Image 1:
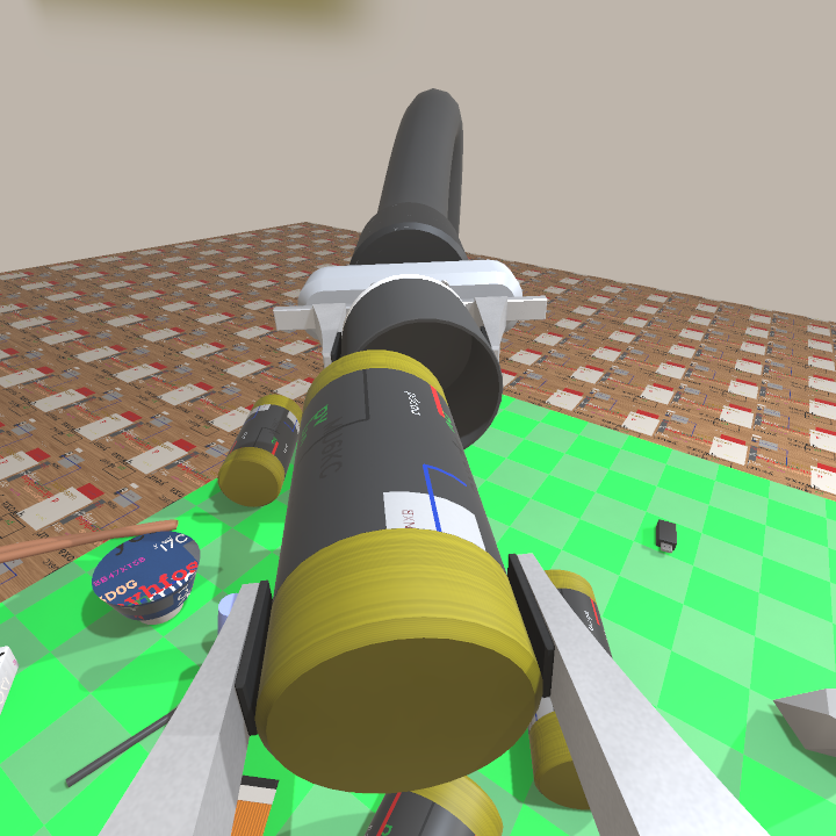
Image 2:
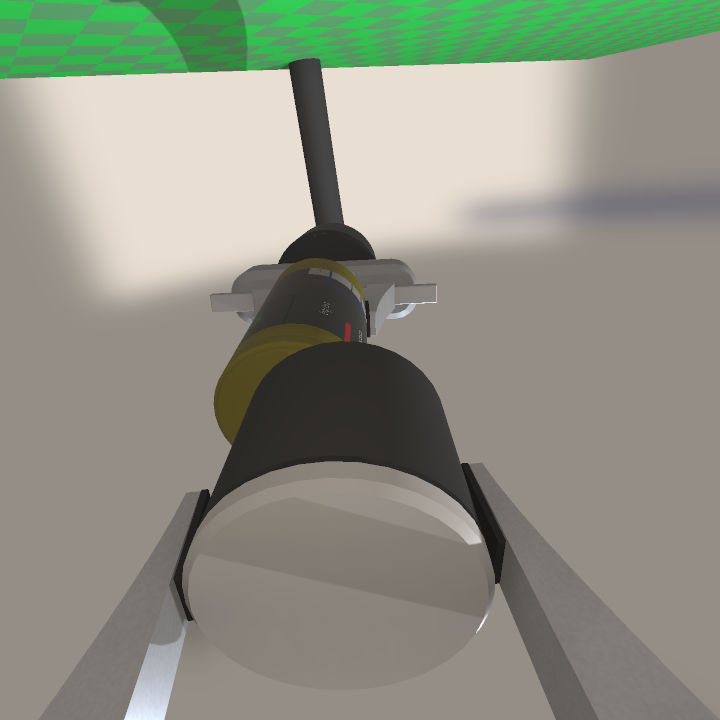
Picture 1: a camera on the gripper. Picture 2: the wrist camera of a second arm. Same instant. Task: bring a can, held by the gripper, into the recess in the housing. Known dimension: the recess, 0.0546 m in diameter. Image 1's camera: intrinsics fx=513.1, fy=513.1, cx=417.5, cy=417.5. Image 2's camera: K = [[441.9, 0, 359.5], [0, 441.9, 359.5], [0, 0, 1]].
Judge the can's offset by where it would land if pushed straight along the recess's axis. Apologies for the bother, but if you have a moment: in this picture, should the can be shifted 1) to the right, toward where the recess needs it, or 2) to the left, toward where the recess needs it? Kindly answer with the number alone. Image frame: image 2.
1
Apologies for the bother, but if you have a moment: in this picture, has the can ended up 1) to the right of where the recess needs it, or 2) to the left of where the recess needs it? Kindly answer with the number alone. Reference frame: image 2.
2
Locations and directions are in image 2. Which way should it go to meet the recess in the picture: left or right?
Right
